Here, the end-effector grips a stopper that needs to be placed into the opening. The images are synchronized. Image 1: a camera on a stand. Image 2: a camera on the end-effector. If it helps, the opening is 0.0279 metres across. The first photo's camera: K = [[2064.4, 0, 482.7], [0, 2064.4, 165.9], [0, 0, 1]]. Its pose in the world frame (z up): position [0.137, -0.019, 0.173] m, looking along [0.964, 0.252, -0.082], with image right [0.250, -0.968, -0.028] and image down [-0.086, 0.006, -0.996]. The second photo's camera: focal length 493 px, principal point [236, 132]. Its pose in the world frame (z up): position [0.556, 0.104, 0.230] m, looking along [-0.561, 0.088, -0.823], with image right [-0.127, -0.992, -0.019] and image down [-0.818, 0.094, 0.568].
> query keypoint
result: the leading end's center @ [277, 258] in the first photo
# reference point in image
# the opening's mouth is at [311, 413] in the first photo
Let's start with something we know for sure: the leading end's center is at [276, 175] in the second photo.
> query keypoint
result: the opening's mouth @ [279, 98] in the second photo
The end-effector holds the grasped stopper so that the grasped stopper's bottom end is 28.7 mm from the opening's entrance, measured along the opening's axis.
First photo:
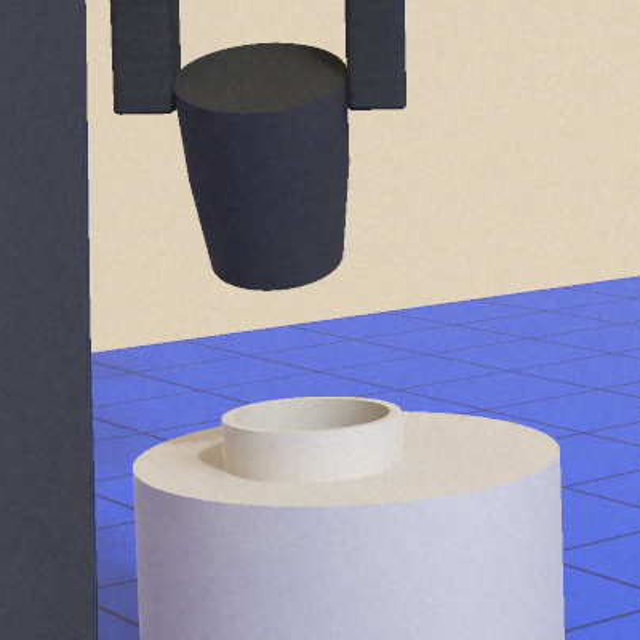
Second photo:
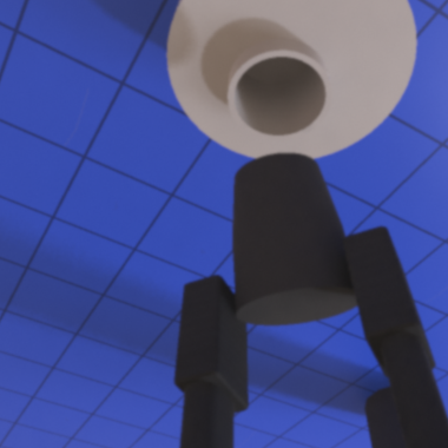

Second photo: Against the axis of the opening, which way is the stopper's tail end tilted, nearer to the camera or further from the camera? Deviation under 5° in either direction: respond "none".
Further
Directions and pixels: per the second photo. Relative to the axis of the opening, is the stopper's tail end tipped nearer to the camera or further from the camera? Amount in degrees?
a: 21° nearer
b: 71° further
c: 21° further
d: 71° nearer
c
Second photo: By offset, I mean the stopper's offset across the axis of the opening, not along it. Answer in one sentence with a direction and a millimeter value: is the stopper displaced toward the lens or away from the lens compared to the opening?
It is displaced 6.7 mm away from the lens.
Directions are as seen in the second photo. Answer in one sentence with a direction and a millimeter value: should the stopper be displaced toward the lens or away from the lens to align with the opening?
It should be displaced 6.7 mm toward the lens.
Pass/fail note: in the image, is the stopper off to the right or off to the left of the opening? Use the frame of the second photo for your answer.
Off to the left
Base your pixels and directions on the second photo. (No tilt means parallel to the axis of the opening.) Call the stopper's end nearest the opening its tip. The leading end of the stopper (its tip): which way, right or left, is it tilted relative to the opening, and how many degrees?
Left, 5°
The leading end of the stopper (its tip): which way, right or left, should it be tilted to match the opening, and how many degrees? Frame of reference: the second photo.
Right, 5°
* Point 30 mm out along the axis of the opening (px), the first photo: [305, 246]
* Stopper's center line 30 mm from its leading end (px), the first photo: [262, 100]
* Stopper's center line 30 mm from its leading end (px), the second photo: [296, 288]
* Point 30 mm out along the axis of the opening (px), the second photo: [286, 158]
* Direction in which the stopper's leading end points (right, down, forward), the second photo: [-0.10, -0.81, 0.57]
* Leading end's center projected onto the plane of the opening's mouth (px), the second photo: [272, 117]
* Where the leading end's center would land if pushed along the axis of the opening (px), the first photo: [283, 421]
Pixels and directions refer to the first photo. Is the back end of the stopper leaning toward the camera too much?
Yes
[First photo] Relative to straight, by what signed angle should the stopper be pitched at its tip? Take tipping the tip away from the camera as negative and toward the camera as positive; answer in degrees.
+21°
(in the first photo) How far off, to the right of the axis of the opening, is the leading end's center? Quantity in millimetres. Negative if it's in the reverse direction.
-5.0
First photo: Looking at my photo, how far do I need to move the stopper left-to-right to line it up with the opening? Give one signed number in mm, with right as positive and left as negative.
+5.0 mm
